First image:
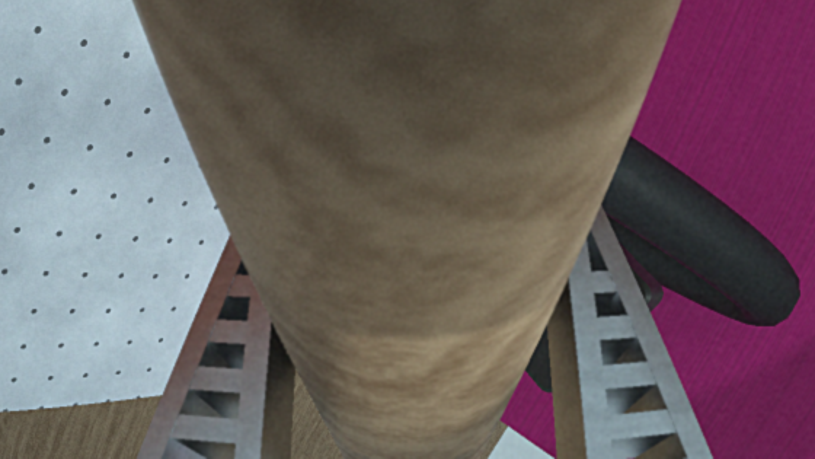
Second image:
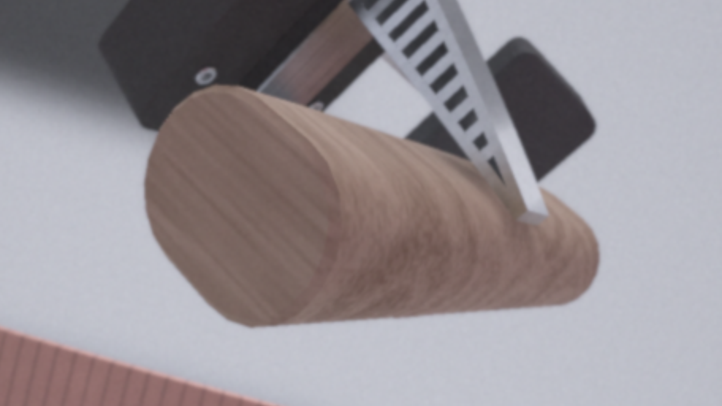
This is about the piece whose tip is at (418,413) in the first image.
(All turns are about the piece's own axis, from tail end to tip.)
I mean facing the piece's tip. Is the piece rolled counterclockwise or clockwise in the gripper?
Counterclockwise
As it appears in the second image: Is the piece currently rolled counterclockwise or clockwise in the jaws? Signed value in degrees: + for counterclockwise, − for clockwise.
15
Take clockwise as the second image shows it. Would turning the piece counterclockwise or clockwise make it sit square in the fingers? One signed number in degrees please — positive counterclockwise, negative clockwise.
-15
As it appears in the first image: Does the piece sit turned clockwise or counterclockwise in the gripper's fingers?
Clockwise
